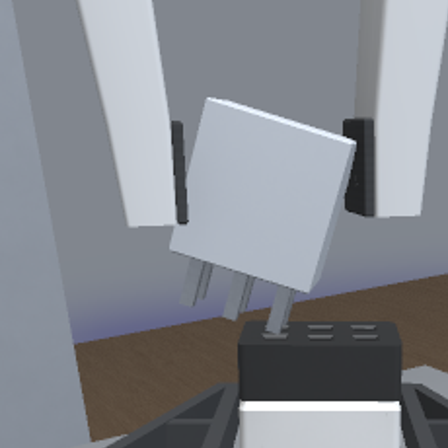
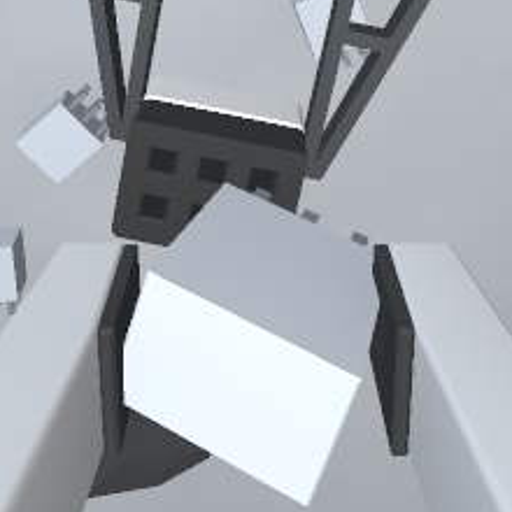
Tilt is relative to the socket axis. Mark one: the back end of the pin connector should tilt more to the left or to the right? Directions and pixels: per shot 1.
left
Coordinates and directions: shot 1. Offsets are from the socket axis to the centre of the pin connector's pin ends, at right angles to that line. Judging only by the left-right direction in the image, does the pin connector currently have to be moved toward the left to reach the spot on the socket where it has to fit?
No
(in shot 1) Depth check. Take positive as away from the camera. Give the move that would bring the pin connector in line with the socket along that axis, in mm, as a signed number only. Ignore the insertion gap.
-3.5
